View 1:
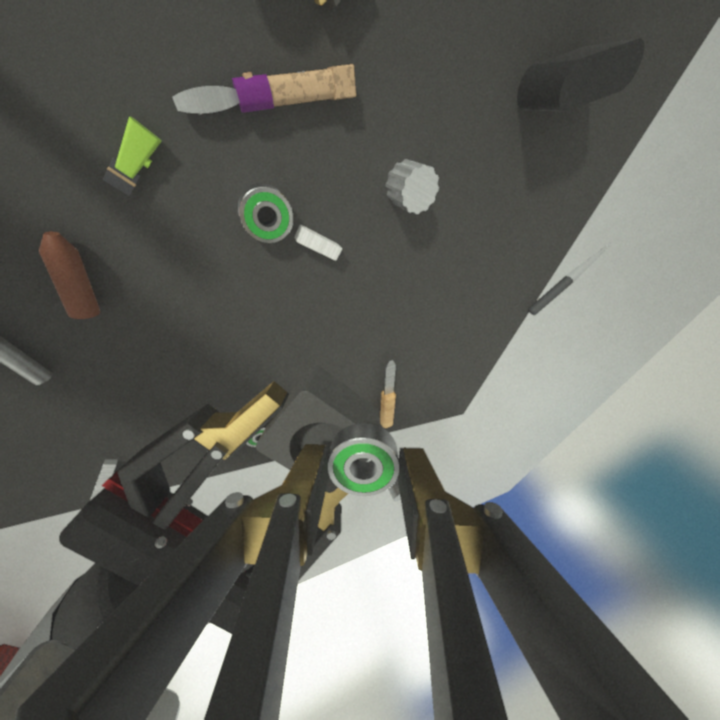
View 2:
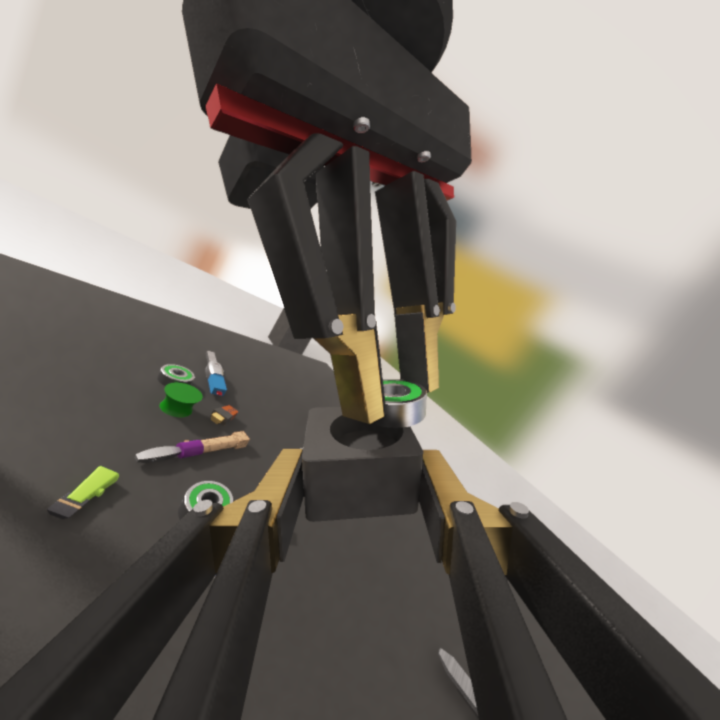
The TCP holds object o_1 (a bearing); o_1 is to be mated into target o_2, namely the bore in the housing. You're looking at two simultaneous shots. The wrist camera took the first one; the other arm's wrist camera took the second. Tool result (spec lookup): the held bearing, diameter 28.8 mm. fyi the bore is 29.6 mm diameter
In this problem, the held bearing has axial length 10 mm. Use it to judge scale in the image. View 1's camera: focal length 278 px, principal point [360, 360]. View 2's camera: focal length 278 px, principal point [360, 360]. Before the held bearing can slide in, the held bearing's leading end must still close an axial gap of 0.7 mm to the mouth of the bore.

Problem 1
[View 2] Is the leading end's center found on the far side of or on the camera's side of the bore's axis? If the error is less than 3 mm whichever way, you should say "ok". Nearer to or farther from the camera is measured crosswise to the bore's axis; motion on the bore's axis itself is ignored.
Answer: far side

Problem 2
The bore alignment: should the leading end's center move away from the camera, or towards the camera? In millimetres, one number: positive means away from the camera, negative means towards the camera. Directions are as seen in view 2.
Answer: -14

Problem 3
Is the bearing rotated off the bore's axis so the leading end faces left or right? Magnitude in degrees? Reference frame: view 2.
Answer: 1.9° right

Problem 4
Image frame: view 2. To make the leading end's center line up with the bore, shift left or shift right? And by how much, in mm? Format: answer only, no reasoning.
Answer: 11 mm left

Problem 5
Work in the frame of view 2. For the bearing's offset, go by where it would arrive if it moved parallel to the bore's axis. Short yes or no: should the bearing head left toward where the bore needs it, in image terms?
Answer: Yes

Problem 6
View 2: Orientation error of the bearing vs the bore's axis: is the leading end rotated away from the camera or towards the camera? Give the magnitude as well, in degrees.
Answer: 1.0° towards
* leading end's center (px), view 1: [363, 451]
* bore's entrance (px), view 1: [323, 450]
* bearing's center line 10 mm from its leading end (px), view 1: [363, 468]
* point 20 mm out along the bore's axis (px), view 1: [315, 487]
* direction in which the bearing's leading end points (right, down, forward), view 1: [0.03, -0.35, 0.94]
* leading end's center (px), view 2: [392, 411]
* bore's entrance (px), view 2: [366, 427]
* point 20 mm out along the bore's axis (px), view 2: [367, 381]
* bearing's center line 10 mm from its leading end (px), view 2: [393, 390]
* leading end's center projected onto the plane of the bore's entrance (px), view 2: [392, 412]
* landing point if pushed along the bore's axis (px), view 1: [363, 450]
